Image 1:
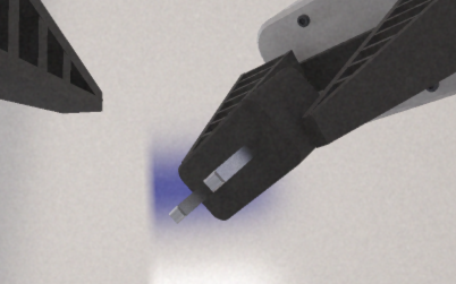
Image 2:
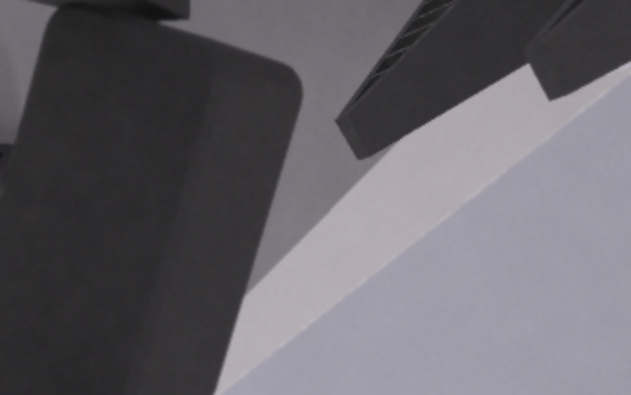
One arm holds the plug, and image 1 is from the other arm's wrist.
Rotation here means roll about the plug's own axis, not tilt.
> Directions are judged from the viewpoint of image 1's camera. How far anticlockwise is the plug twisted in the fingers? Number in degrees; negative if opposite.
17.1

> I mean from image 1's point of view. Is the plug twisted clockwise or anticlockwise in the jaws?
Anticlockwise

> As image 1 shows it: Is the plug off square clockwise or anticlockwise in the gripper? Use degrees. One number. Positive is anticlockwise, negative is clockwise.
17.1

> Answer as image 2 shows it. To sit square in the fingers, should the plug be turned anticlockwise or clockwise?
Anticlockwise
